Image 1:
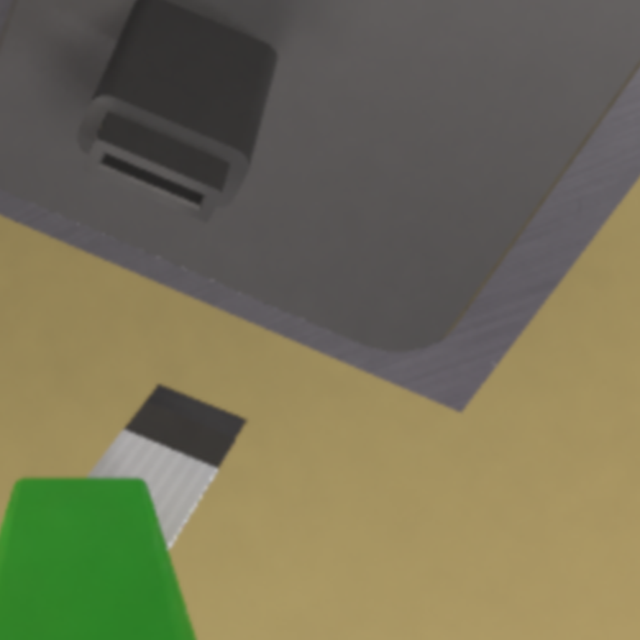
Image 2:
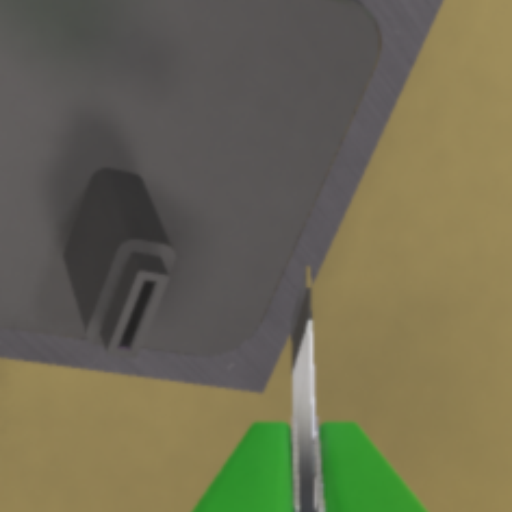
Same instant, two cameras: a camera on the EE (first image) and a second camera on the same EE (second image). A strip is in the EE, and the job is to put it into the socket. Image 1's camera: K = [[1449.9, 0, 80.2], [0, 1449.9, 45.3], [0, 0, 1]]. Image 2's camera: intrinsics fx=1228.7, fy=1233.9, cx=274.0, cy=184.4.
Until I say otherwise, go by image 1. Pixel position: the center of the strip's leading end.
(202, 403)

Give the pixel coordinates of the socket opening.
(151, 181)

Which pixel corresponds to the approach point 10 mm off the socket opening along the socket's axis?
(130, 242)

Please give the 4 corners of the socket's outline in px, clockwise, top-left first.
(104, 154), (204, 196), (198, 207), (100, 165)

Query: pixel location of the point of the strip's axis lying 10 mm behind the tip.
(169, 450)

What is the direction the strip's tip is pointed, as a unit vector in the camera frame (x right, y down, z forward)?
[0.40, -0.25, 0.88]

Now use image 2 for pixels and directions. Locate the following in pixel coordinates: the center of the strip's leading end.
(300, 293)

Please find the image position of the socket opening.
(137, 315)

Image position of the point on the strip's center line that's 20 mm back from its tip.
(303, 408)

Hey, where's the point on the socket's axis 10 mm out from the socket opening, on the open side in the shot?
(153, 358)

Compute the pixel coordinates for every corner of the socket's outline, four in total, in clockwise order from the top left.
(145, 281), (156, 283), (130, 348), (119, 347)

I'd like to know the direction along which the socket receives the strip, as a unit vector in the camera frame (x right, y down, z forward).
[-0.30, -0.48, 0.82]

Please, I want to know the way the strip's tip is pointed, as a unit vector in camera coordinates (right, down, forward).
[0.00, -0.62, 0.78]

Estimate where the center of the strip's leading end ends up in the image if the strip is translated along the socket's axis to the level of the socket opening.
(276, 251)

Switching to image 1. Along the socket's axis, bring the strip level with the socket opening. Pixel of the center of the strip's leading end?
(220, 332)

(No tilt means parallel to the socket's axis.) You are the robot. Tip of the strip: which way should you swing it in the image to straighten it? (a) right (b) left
b

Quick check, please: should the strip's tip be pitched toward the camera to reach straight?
Yes

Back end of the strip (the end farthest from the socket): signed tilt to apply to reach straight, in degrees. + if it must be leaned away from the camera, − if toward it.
14.9°

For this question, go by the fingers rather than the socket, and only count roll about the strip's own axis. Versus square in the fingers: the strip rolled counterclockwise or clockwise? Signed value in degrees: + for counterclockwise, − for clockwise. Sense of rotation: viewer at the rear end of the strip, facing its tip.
-11.5

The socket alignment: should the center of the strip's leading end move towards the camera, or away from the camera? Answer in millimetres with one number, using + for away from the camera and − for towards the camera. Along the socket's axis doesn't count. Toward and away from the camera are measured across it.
-18.0

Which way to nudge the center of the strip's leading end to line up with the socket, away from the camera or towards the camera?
Towards

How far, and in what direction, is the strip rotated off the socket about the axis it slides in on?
12.4 degrees counterclockwise

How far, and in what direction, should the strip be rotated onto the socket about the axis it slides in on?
12.4 degrees clockwise

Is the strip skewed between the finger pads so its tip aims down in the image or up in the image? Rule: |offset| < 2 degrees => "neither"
neither

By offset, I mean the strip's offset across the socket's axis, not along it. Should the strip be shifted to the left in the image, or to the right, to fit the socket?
It should be shifted to the left.

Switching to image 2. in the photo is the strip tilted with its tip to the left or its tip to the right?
right

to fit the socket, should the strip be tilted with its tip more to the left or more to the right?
left
